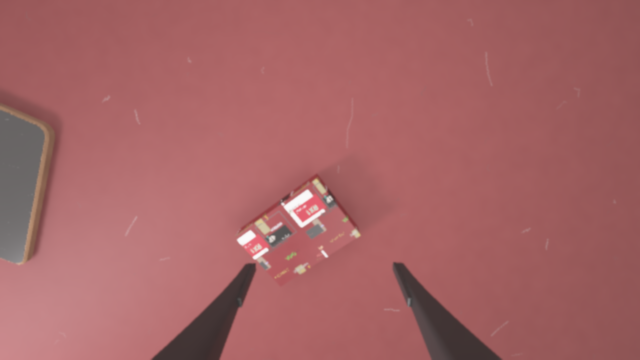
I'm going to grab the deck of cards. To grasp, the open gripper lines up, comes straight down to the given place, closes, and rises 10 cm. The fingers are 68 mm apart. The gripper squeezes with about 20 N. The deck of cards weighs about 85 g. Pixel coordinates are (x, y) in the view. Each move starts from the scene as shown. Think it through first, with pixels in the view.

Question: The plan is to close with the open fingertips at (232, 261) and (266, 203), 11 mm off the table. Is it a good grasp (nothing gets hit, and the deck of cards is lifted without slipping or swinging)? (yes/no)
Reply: Way in: clear.
The fingers overlap it by 7 mm from their tips.
They meet a corner or a slope.
That's too steep for friction to hold.
Answer: no

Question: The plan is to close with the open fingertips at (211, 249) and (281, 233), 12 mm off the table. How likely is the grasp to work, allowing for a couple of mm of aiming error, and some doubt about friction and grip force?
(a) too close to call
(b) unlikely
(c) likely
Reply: Way in: a finger hits the deck of cards at (281, 234).
Answer: b
